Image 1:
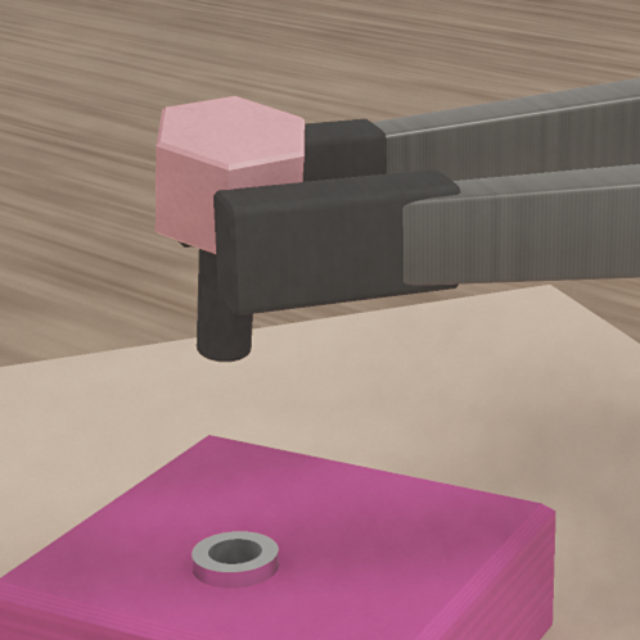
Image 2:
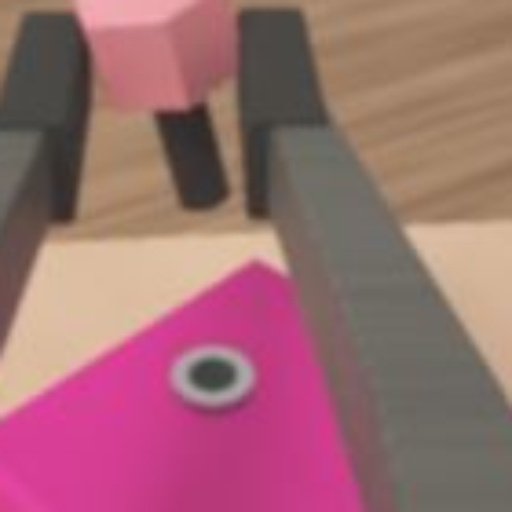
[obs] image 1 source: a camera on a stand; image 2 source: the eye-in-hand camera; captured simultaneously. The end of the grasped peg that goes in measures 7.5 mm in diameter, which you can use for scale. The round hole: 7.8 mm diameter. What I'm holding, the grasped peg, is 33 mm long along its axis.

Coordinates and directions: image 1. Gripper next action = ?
Swing the grasped peg's top 4° to the left and 12° further from the camera, pivoting on its leading end. Move the grasped peg 1.0 mm further from the camera. Then push it straight in.
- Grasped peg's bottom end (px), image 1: (223, 347)
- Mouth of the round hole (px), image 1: (235, 551)
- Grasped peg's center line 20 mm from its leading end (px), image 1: (228, 219)
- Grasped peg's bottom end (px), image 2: (204, 196)
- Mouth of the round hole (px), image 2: (212, 374)
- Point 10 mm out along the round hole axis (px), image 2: (212, 322)
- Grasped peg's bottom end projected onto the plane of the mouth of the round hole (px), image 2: (206, 373)
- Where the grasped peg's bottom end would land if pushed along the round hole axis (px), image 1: (234, 554)
